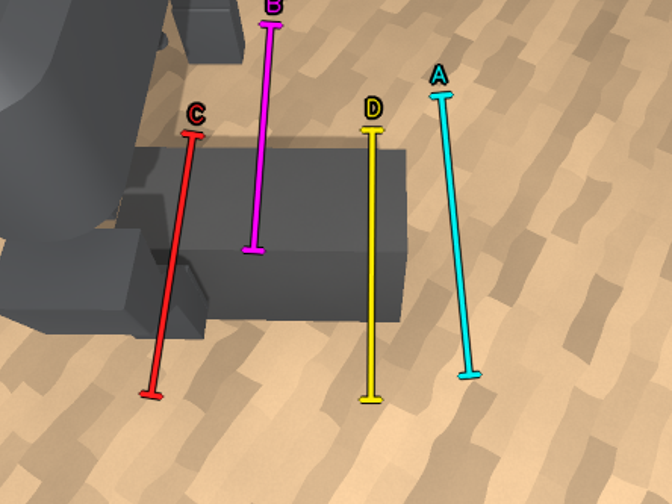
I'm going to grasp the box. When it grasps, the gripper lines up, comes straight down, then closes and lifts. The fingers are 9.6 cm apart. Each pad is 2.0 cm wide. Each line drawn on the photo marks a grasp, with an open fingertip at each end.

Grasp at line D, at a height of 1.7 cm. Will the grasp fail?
No
